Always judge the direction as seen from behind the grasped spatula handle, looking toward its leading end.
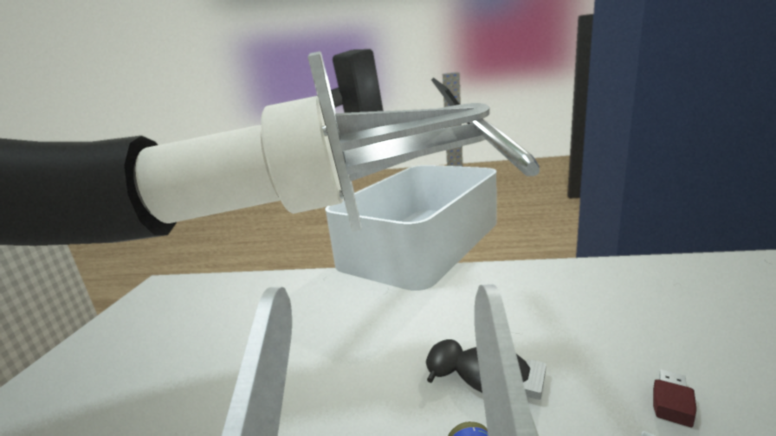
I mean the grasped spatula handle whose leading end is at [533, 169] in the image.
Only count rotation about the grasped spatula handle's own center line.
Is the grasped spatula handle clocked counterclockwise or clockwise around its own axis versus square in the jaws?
Clockwise

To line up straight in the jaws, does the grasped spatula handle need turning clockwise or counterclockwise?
Counterclockwise
